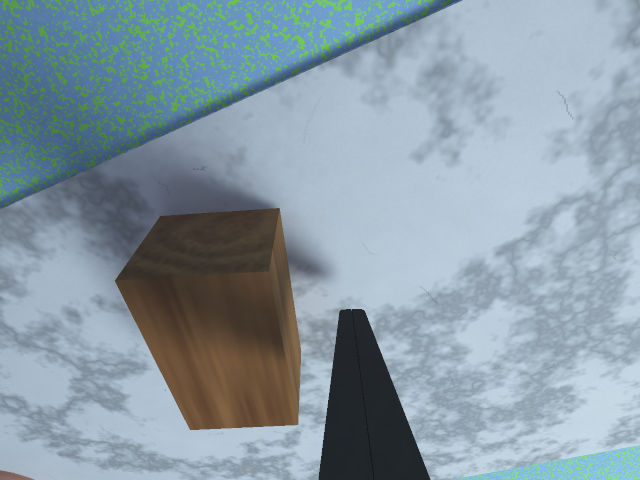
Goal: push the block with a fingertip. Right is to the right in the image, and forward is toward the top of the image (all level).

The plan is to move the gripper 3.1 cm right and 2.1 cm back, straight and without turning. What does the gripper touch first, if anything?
Nothing

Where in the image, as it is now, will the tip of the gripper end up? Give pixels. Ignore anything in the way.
(430, 352)
